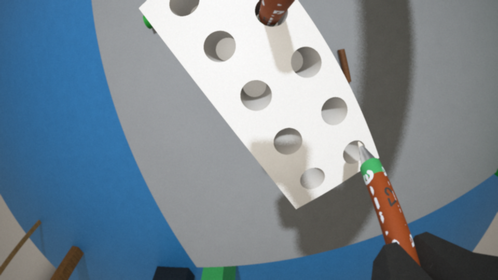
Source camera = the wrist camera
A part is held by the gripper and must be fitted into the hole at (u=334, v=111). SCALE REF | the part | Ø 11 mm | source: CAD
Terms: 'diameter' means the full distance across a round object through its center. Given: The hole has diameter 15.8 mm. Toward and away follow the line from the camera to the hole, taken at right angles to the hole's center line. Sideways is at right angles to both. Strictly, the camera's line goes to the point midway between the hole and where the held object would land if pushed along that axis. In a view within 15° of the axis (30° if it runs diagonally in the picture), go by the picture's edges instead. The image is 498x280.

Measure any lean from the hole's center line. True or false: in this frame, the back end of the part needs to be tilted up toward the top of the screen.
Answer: True

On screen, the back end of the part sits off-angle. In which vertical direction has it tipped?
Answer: Down

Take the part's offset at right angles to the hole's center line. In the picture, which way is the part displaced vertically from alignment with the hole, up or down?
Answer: Down

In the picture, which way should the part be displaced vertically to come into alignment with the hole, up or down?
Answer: Up

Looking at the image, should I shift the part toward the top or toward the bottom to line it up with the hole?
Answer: Shift it toward the top of the image.

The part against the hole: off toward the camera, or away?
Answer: away
